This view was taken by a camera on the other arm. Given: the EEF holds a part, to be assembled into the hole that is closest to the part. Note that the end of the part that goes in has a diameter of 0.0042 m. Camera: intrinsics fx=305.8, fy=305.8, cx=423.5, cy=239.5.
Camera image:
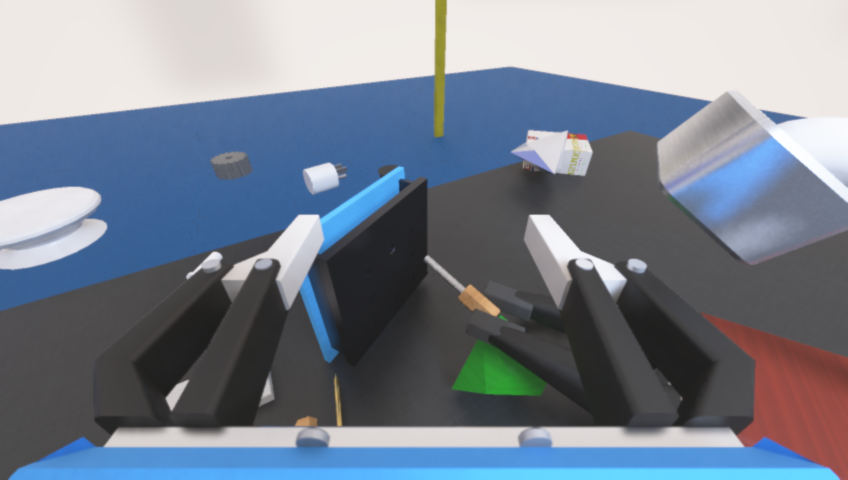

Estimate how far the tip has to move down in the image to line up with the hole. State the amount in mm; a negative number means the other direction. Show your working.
Tip at (426, 258), hole at (392, 248)
Gap along the axis ≈ 22.3 mm
Pushed straight in, it lands at (393, 246)
Its miss has a component of 2.2 px up in the image
Scale that way ≈ 1.66 px/mm
Offset = 2.2 / 1.66 = 1.3 mm
So: 1.3

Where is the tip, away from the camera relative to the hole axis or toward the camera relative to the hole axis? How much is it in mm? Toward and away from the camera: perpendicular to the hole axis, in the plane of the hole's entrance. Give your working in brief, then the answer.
Tip at (426, 258), hole at (392, 248)
Gap along the axis ≈ 22.3 mm
Pushed straight in, it lands at (393, 246)
Its miss has a component of 1.1 px away from the camera
Scale that way ≈ 0.79 px/mm
Offset = 1.1 / 0.79 = 1.4 mm
So: 1.4 mm away

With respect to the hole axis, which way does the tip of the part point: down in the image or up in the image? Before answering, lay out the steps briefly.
Tip at (426, 258)
30 mm back along its center line: (465, 293)
If it were straight, that would be at (475, 275)
The difference has a component of 20.2 px down in the image
At about 1.85 px/mm, that's 20.2 / 1.85 = 10.9 mm
Its tail end leans asin(10.9 / 30) = 21° that way, so its tip points up in the image
So: Up
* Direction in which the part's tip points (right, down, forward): [-0.72, -0.62, 0.32]
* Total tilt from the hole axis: 22°
